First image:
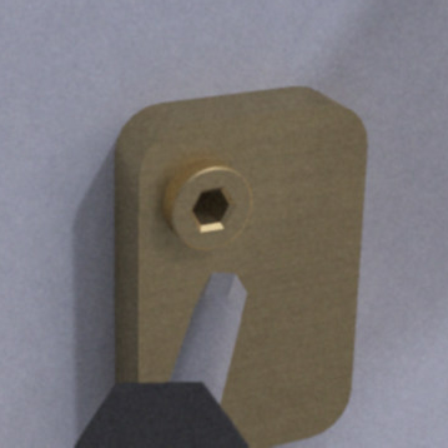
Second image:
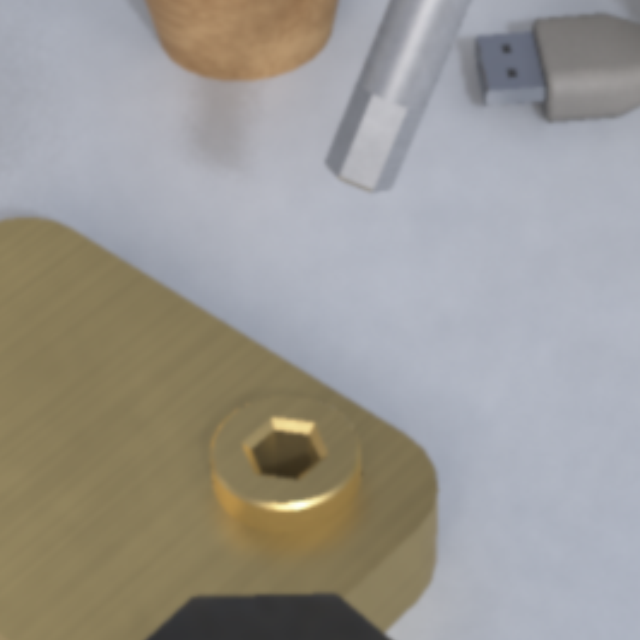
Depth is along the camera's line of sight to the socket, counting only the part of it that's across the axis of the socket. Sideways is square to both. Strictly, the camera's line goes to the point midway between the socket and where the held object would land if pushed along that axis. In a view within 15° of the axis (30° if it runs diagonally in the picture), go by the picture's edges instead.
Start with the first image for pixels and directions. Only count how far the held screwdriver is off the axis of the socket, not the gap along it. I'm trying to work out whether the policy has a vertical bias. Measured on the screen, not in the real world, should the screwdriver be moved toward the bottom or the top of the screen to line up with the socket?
Top

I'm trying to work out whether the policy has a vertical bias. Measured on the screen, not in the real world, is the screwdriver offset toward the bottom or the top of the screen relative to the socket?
Bottom

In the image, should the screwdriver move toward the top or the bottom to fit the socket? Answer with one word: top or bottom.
top

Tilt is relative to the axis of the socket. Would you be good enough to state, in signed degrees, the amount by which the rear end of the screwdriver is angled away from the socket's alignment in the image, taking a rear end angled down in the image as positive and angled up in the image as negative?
+21.7°

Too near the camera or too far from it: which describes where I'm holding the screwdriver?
Too near the camera.

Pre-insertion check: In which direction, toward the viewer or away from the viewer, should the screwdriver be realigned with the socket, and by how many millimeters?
Away from the viewer, 9.3 mm

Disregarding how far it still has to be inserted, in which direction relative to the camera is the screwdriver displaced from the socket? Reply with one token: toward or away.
toward

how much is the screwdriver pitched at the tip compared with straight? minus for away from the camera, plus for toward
-25.6°
